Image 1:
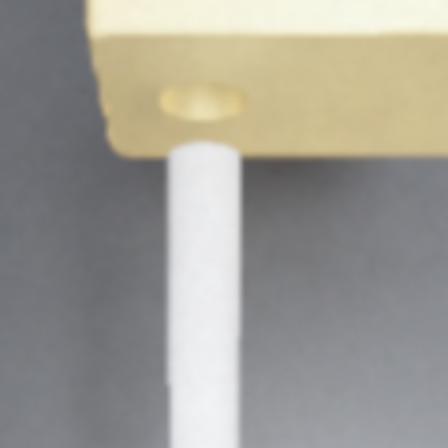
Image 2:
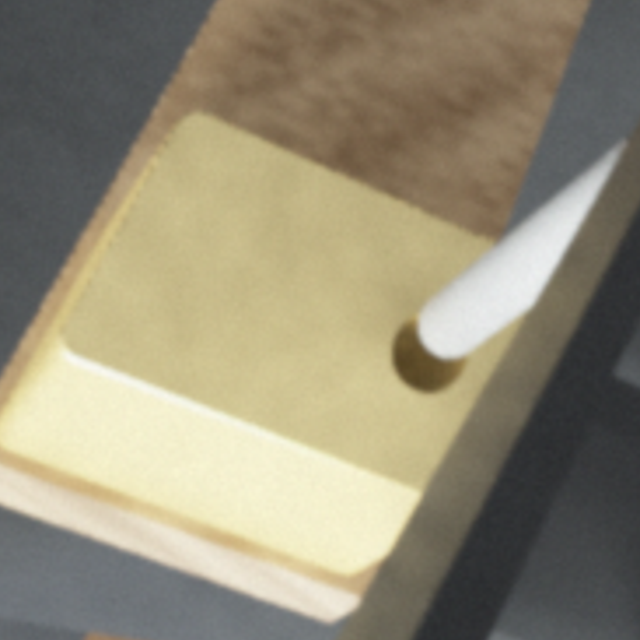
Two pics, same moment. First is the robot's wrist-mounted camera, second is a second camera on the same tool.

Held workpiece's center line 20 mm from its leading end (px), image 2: (520, 269)
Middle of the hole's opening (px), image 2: (429, 352)
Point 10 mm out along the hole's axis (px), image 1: (205, 206)
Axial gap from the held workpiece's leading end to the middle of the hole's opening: 4.6 mm
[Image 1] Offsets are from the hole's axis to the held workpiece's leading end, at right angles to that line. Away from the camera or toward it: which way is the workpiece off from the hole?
away
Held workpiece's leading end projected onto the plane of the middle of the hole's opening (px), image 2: (436, 336)
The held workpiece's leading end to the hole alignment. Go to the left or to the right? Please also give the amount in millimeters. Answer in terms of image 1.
0.0 mm
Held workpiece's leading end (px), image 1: (204, 157)
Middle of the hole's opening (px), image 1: (204, 101)
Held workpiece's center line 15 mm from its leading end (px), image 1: (204, 308)
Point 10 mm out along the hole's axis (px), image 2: (461, 326)
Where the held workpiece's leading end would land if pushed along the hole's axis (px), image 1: (204, 109)
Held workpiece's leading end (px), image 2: (450, 324)
